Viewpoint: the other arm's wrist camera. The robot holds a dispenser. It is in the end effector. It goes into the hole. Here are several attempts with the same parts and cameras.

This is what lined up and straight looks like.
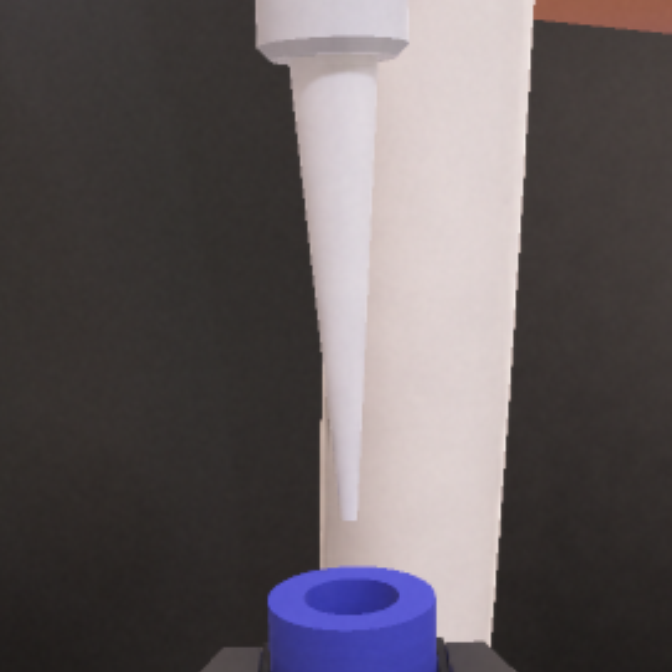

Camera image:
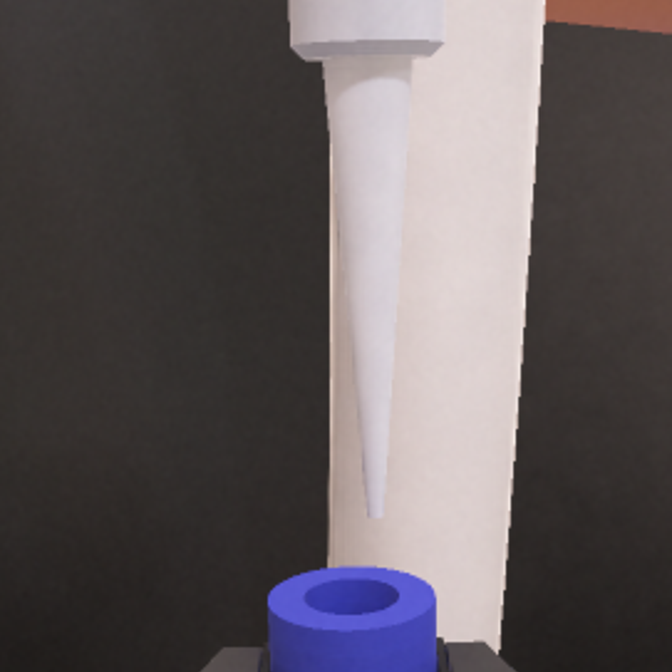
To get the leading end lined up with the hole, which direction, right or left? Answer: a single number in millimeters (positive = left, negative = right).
2
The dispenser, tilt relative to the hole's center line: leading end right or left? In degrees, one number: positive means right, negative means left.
-1
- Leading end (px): (375, 515)
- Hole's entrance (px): (351, 596)

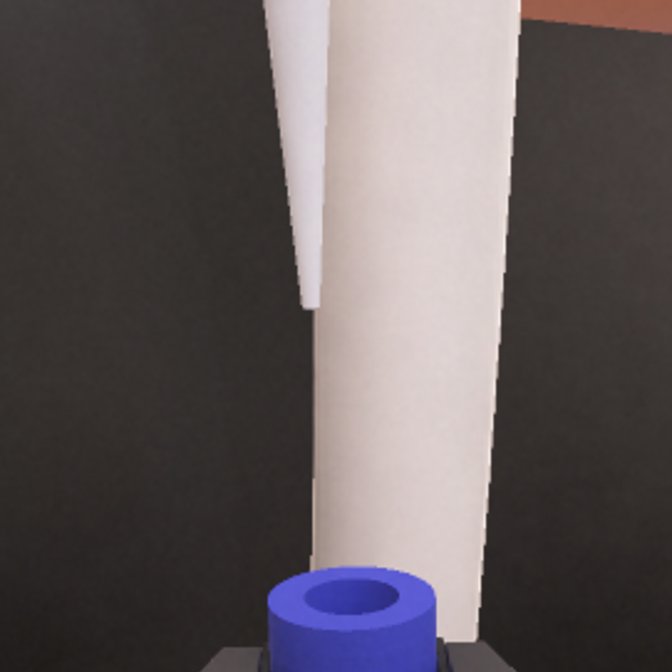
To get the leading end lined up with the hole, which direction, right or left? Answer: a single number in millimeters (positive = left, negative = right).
-3
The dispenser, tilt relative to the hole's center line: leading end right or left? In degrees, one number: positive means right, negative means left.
0
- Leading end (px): (311, 306)
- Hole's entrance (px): (351, 596)

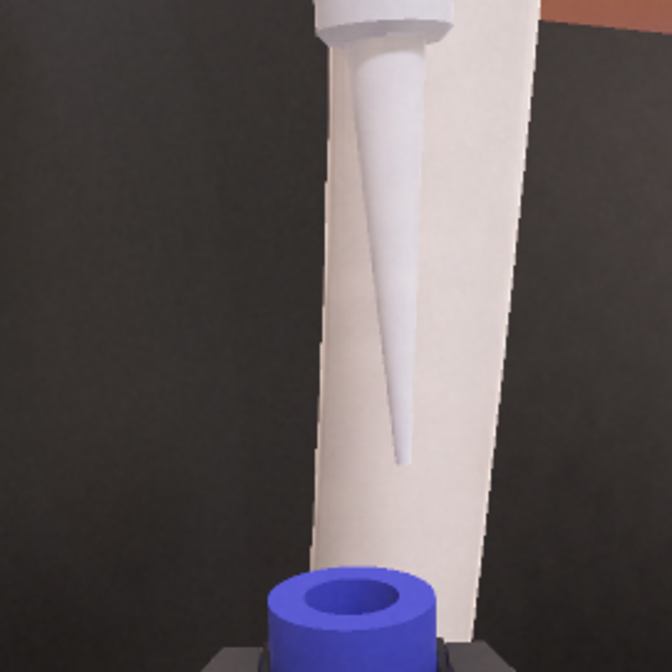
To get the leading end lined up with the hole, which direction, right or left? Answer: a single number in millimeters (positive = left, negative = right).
5
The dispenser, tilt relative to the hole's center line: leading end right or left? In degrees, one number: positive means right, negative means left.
1
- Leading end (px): (403, 463)
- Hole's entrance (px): (351, 596)
